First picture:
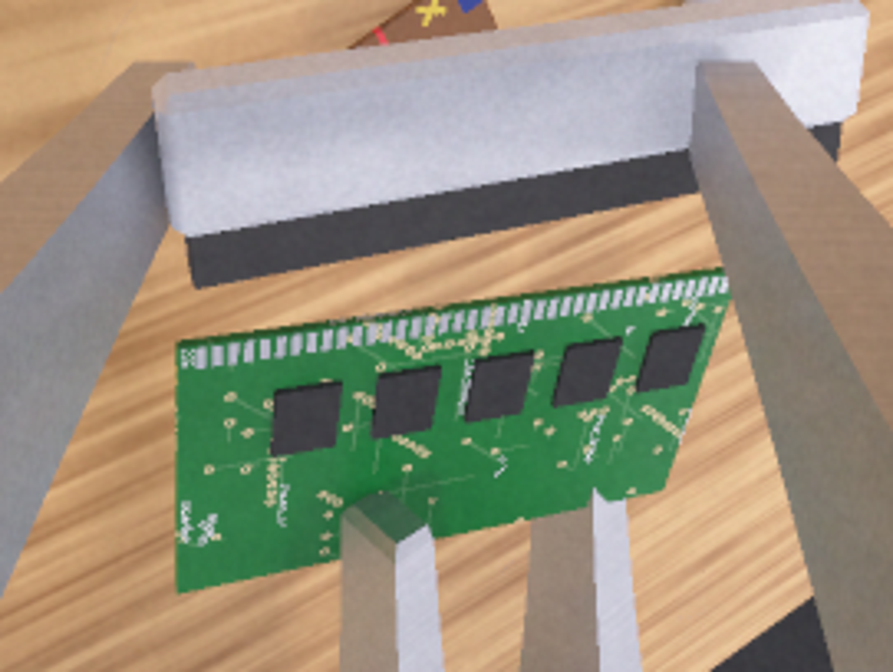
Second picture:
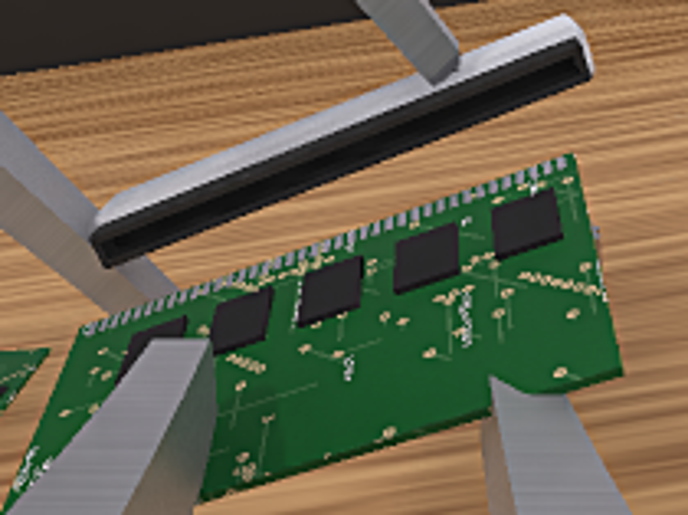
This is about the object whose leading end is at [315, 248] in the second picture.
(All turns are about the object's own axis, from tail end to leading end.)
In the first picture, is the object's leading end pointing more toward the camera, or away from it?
toward
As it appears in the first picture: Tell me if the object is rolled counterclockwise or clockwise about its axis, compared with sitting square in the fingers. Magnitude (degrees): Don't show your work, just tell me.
clockwise, 22°
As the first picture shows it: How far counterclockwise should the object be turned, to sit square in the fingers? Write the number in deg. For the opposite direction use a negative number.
22
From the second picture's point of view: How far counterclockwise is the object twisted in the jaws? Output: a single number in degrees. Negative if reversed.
22
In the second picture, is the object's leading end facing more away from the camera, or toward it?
away
